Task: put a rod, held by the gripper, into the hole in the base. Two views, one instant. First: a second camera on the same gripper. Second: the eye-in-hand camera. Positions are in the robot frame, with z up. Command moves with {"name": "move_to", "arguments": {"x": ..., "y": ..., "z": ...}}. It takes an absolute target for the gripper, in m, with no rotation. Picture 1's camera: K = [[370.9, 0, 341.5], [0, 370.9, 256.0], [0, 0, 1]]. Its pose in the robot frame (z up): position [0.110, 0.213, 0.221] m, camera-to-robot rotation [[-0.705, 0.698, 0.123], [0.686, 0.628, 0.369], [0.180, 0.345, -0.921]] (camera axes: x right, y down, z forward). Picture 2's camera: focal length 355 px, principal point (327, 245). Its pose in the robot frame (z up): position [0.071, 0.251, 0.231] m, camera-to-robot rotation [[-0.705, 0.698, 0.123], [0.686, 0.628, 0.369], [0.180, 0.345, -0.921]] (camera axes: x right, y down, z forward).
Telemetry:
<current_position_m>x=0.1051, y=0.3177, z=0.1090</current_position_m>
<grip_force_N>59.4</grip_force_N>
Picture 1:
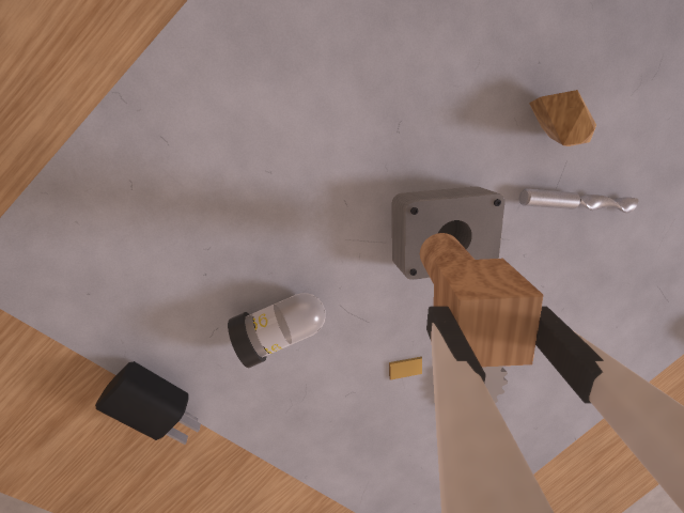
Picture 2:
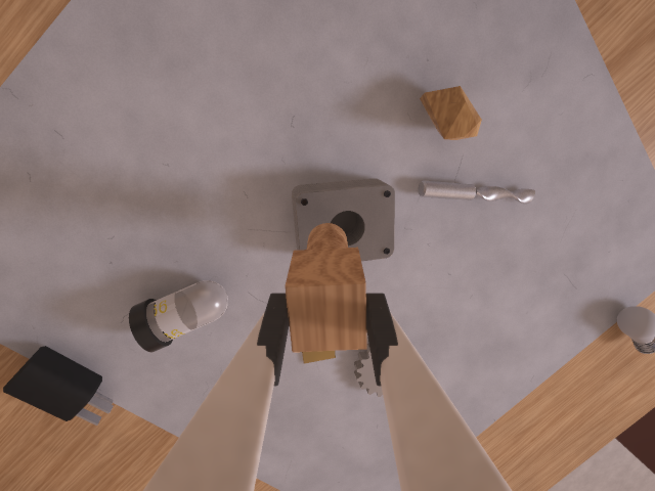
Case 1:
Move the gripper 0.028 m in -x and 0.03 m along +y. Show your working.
Now at x=0.1051, y=0.3177, z=0.1090
Move by x=-0.0280, y=0.0300, z=0.0000
x: 0.1051 - 0.0280 = 0.0771
y: 0.3177 + 0.0300 = 0.3477
z: 0.1090 + 0.0000 = 0.1090
Final answer: {"name": "move_to", "arguments": {"x": 0.0771, "y": 0.3477, "z": 0.1090}}
